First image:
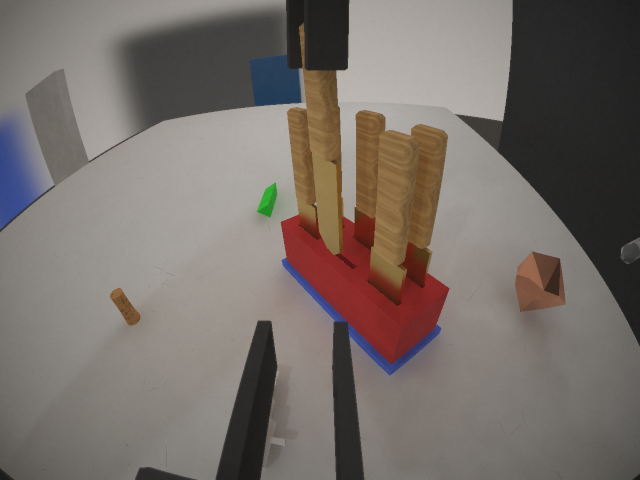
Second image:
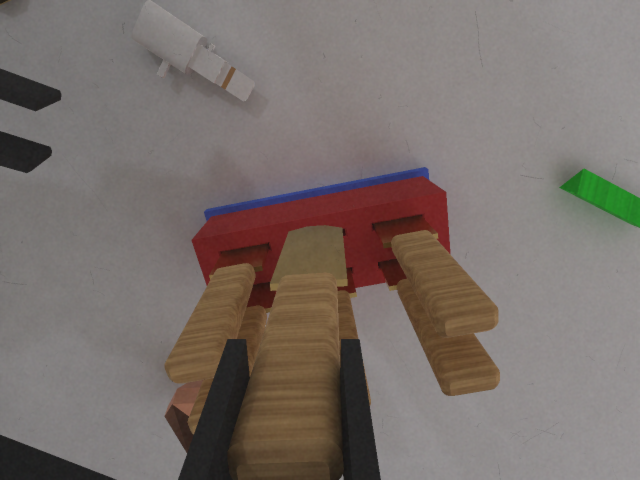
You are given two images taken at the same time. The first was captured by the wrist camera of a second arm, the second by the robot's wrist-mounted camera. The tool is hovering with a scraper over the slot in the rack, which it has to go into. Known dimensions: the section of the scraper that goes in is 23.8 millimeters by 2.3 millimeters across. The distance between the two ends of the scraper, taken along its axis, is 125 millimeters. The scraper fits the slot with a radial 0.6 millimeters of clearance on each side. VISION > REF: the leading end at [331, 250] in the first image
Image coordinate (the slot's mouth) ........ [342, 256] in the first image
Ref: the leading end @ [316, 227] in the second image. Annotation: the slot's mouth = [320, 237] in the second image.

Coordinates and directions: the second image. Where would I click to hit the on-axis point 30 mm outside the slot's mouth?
[322, 262]

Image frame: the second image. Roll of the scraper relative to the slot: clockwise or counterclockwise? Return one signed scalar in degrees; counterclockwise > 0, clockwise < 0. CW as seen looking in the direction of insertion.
-6.0

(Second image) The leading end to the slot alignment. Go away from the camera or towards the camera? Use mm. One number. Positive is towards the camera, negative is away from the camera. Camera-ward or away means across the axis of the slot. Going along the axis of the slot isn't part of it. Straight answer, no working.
-9.0

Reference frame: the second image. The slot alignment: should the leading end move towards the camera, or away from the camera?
Away

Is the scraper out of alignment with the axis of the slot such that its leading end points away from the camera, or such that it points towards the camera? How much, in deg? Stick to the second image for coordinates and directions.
Away, 2.3 degrees

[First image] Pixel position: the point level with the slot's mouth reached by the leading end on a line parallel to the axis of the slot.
[331, 263]

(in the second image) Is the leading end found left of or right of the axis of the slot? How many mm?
Left, 1.9 mm

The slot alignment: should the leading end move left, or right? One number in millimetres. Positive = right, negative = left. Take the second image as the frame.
1.9

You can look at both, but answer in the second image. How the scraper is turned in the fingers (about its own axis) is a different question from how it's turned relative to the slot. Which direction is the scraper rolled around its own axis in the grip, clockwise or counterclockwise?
Counterclockwise

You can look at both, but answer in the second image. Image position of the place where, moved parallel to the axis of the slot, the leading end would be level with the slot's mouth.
[315, 220]

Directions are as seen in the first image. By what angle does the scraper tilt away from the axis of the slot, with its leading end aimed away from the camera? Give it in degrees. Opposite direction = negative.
3.7

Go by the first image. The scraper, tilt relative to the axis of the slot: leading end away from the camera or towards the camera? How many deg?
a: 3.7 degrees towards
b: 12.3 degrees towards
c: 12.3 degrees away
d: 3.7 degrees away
d
